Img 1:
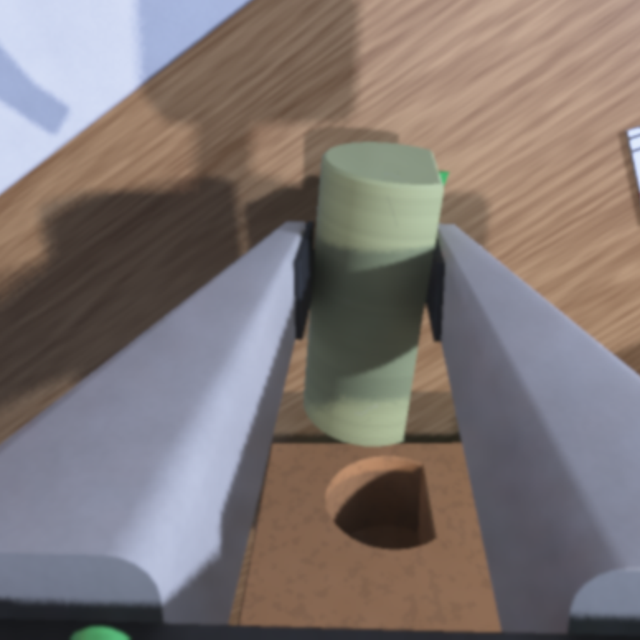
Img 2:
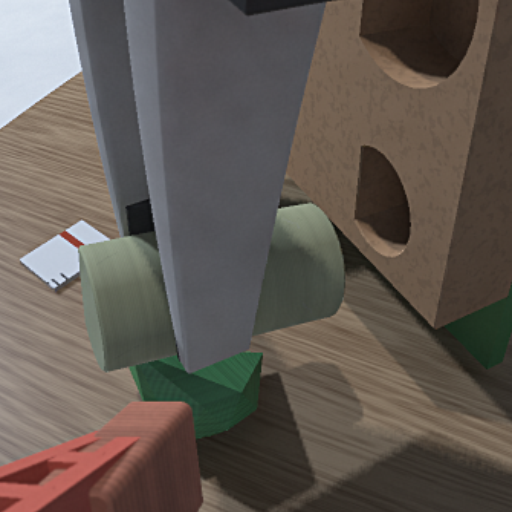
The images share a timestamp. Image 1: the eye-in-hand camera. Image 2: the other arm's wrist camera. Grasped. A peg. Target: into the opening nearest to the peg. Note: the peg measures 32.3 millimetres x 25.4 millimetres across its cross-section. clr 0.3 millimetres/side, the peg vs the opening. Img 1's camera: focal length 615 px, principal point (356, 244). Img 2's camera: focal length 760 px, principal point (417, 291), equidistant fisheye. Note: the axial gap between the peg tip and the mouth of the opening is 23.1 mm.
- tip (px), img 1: (365, 404)
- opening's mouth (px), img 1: (390, 498)
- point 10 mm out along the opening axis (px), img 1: (391, 466)
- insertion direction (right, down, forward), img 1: [-0.01, 0.95, 0.32]
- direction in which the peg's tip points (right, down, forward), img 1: [-0.10, 0.91, 0.40]
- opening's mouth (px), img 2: (376, 201)
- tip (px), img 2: (318, 259)
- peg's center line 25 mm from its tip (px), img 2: (235, 277)
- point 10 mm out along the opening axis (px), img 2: (347, 211)
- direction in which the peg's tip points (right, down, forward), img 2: [0.83, -0.20, 0.52]
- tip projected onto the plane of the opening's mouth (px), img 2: (386, 235)
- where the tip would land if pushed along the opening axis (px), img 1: (364, 477)
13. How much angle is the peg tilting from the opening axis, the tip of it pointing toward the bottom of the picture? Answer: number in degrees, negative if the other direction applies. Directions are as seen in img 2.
+7
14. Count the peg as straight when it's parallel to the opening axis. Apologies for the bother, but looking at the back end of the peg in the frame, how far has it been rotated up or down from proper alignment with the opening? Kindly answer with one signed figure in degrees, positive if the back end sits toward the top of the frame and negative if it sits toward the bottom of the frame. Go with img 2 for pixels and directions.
+7°
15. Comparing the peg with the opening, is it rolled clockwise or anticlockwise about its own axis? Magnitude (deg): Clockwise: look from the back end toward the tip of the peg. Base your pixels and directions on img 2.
clockwise, 2 deg
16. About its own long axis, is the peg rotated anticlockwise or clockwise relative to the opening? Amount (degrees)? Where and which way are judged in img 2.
clockwise, 2 deg
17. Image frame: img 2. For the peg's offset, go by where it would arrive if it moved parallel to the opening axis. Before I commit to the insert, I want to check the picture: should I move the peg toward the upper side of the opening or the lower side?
Move it toward the upper side in the picture.
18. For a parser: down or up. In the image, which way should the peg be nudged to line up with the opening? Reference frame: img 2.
up
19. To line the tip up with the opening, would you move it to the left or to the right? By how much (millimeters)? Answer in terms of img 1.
right, 7.1 mm
